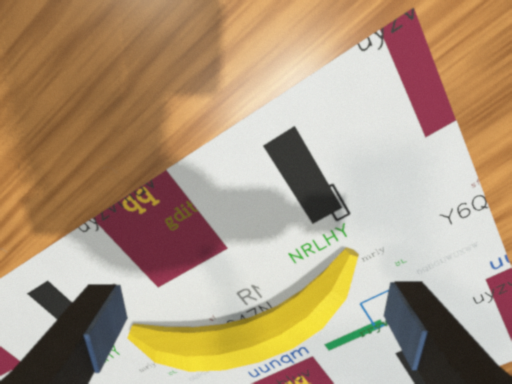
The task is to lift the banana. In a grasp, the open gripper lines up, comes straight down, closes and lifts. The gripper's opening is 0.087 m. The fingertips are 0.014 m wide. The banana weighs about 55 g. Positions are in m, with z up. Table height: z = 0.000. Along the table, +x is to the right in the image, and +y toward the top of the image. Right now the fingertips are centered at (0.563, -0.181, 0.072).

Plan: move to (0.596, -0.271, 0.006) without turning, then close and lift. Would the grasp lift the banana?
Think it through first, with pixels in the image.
Open fingertips: (238, 337) and (371, 335)
Their height above the table: 0.006 m
Way in: a finger hits the banana at (236, 352).
Answer: No.

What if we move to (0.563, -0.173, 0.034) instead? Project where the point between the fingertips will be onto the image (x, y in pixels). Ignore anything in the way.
(255, 223)

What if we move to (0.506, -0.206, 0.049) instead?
(123, 308)

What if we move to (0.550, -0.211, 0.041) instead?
(228, 303)
